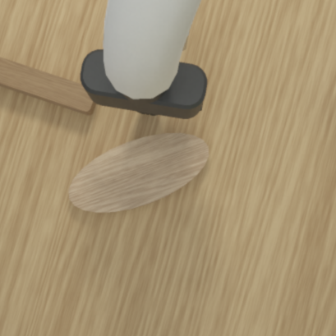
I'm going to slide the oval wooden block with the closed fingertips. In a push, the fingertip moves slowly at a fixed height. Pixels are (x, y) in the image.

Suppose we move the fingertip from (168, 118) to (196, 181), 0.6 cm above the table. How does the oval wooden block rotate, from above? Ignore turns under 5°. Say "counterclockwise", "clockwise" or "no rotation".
clockwise

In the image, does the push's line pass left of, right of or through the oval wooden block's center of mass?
Right of it

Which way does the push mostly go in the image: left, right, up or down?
down
